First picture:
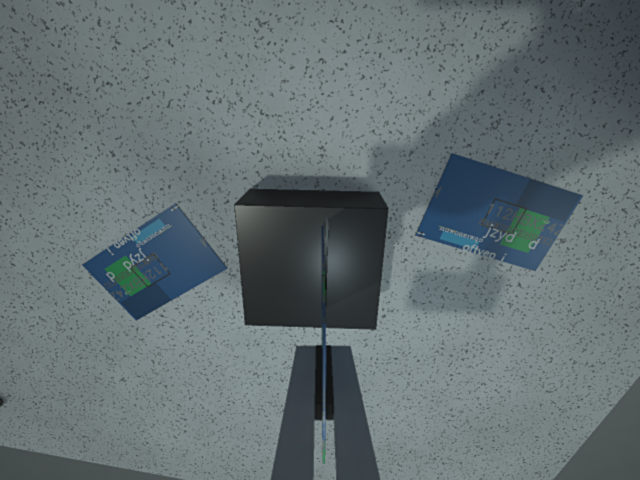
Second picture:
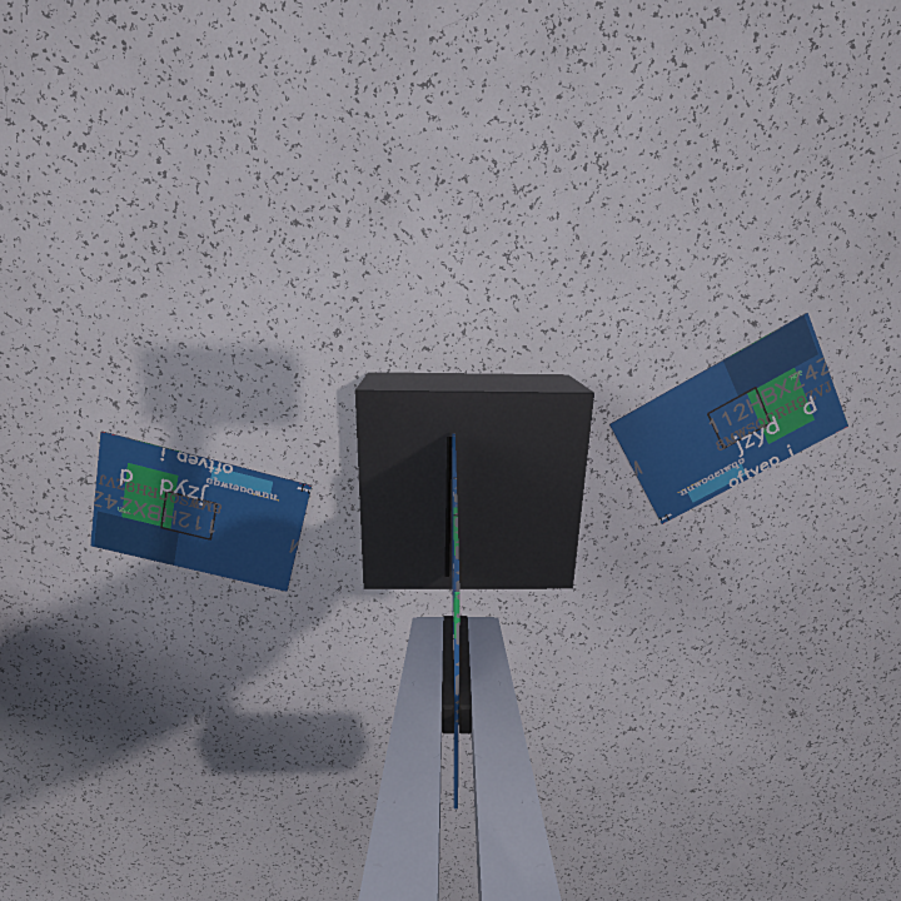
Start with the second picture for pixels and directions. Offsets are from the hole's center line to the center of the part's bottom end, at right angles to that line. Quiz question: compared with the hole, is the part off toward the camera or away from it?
Toward it

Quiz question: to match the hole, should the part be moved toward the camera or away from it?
Away from it

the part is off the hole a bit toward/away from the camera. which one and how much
toward, 2.8 mm

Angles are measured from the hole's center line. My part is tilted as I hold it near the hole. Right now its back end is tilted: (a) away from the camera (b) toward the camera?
a

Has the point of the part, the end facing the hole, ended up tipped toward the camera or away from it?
Toward the camera

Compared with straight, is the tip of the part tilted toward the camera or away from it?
The tip is tilted 2° toward the camera.

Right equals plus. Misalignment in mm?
2.0 mm

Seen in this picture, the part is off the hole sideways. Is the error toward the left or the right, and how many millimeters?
Toward the right, 2.0 mm

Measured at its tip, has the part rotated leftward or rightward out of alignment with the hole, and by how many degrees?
Rightward, 2°

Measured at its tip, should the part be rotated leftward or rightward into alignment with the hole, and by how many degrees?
Leftward, 2°
